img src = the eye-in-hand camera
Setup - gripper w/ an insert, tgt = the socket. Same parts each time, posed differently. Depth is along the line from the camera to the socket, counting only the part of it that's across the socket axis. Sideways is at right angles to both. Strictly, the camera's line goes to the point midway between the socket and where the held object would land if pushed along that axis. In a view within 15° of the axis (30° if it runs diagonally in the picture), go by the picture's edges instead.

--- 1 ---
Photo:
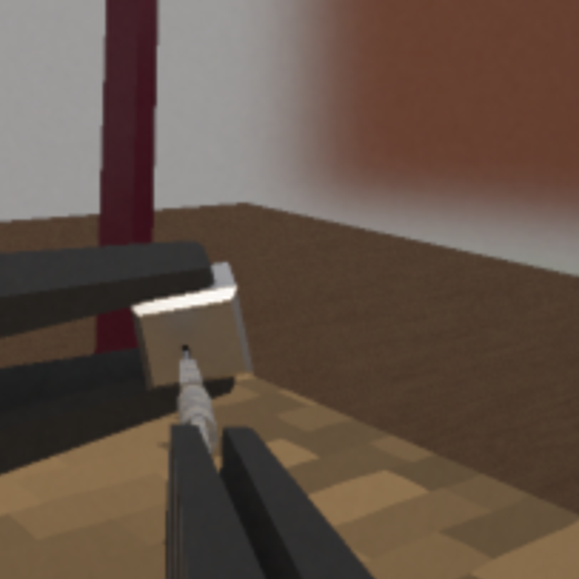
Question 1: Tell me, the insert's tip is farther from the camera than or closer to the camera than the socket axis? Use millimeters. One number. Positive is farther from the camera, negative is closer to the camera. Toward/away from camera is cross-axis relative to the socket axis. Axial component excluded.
-2.3

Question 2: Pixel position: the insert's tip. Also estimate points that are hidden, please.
(187, 361)

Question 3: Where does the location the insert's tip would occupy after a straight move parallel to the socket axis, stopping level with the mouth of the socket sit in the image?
(184, 346)

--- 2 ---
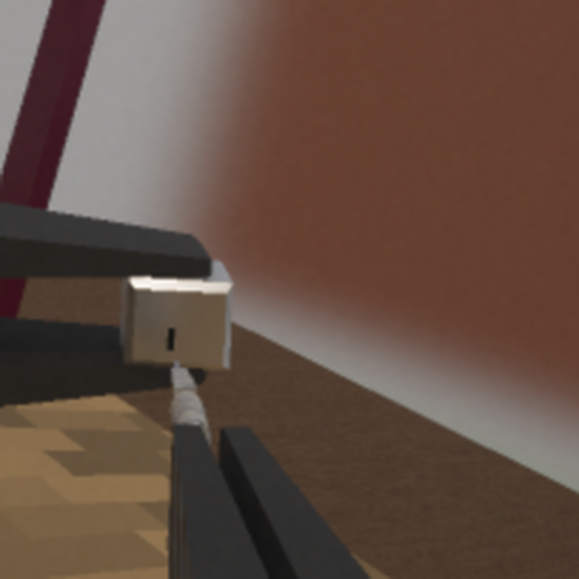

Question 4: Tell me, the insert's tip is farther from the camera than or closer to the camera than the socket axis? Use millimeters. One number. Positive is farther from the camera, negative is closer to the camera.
2.1

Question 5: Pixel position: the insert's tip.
(176, 370)

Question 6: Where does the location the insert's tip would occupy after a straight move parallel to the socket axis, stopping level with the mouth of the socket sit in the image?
(170, 350)

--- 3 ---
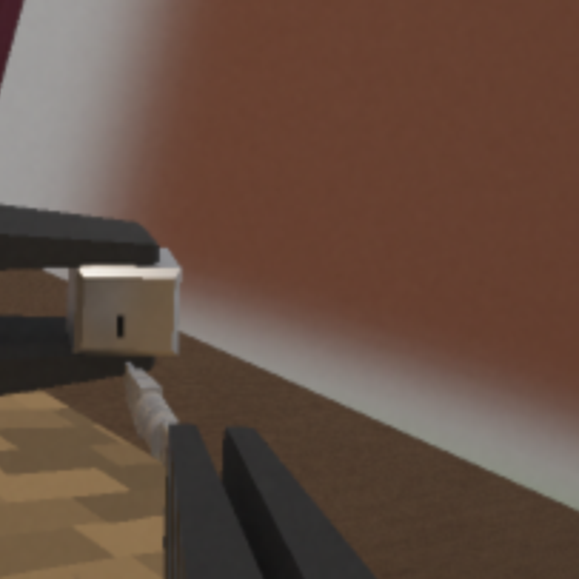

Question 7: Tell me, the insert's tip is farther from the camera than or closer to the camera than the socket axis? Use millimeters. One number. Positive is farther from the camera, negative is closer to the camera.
5.0

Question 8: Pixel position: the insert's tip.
(127, 372)

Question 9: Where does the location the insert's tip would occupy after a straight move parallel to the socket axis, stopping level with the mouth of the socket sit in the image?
(119, 352)
